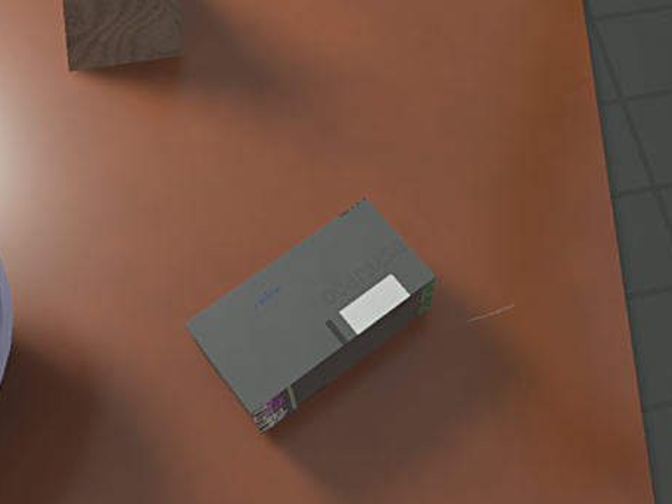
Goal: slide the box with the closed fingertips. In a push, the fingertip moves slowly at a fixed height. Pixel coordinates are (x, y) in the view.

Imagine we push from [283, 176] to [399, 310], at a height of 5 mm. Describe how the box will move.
It slides, and turns clockwise by about 40° (seen from above).
